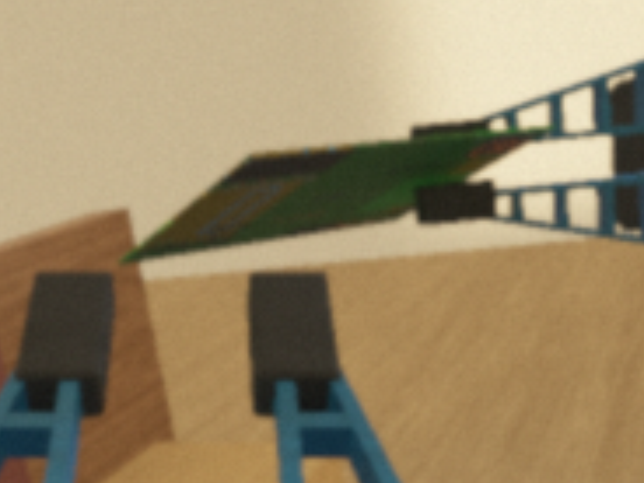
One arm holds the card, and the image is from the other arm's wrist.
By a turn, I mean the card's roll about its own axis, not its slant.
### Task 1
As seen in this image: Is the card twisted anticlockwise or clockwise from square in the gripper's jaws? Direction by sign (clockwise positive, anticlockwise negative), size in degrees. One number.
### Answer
-22

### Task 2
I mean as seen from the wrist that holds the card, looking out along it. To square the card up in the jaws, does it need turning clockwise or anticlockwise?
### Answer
anticlockwise

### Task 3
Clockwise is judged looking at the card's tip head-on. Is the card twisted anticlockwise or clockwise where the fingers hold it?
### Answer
anticlockwise
